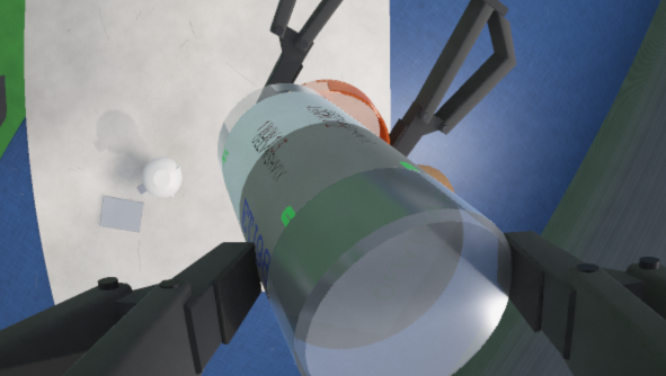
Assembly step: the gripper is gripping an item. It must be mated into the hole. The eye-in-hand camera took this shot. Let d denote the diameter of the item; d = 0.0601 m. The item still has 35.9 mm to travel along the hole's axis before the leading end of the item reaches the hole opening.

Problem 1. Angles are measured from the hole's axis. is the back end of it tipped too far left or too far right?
right
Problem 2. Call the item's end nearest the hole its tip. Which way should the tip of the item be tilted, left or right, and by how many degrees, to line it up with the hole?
Right, 13.4 degrees
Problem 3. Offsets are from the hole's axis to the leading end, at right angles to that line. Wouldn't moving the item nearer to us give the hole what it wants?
No
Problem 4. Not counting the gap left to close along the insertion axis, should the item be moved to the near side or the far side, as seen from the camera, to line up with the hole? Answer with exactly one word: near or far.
far
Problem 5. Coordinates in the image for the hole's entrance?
(329, 150)
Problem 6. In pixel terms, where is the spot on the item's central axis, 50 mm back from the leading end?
(313, 190)
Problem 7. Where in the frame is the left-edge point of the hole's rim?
(270, 160)
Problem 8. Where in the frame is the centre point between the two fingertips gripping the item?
(378, 264)
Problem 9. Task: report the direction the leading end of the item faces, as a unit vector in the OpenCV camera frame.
[-0.43, -0.39, 0.81]
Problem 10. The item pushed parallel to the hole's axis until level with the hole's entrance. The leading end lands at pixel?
(280, 121)
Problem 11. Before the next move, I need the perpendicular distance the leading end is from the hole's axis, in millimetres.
32.2 mm
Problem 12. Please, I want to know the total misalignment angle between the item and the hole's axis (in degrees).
13.4°
